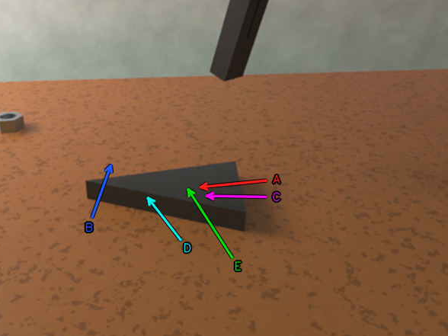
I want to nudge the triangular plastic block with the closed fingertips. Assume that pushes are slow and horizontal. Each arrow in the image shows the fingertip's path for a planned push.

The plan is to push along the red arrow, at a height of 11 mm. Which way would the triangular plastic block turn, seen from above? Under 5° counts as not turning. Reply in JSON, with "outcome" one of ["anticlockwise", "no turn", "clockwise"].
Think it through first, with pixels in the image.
The push goes from [266, 180] to [200, 187].
In the image, it goes mostly left.
The center of mass is at [188, 192].
The push's line passes through the center of mass.
Pushing left, through the center of mass, slides it with almost no turn.
Answer: {"outcome": "no turn"}
